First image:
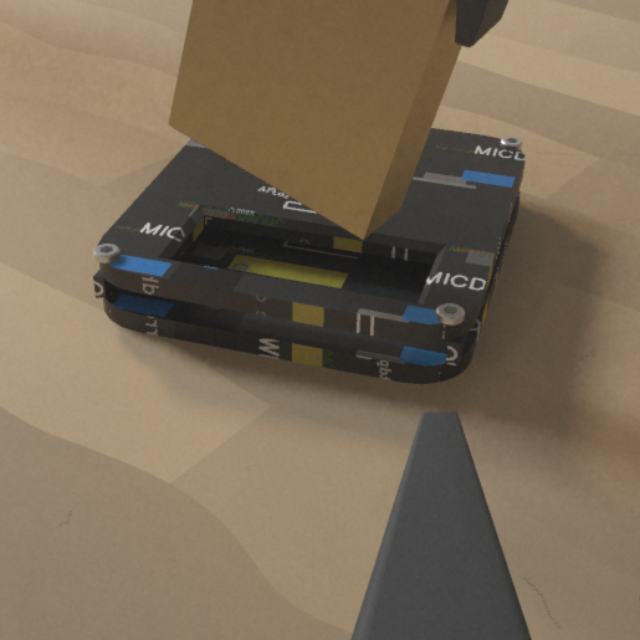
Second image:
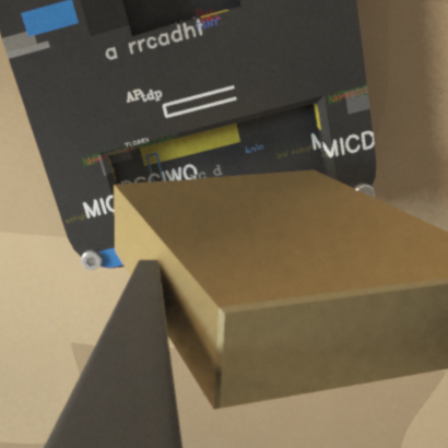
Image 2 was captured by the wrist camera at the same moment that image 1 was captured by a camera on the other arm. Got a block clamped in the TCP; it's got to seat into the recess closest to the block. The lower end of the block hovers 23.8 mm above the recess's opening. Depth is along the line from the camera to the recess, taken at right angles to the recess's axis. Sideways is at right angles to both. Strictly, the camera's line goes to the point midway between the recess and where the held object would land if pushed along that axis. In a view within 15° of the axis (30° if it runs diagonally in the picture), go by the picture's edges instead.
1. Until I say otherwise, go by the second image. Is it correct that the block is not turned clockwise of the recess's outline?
No

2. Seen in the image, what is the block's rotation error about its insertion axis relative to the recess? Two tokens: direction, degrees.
clockwise 15

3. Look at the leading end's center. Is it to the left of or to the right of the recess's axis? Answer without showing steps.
Left

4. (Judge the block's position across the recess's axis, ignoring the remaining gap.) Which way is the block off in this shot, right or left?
It's off to the left.

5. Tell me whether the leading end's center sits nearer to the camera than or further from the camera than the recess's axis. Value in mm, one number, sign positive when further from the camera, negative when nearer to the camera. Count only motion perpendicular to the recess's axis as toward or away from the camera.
1.9

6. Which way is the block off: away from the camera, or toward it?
away

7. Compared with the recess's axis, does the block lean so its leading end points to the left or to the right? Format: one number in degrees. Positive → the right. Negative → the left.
-14

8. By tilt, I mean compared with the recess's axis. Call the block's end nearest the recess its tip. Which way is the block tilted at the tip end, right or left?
Left
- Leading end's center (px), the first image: [283, 169]
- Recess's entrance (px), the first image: [304, 251]
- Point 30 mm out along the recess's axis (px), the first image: [306, 144]
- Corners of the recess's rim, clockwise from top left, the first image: [204, 208], [438, 247], [417, 298], [167, 255]
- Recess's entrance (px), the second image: [220, 171]
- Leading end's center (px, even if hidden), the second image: [215, 208]
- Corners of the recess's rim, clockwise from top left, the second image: [107, 157], [318, 103], [331, 184], [129, 233]
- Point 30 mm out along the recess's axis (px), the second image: [234, 202]
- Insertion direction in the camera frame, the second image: [-0.01, -0.37, 0.93]
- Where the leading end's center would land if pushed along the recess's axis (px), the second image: [206, 183]
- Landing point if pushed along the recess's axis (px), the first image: [282, 253]

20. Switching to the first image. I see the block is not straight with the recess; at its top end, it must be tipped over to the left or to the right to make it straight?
It must be tipped to the left.

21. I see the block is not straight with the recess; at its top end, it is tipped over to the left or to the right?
It is tipped to the right.
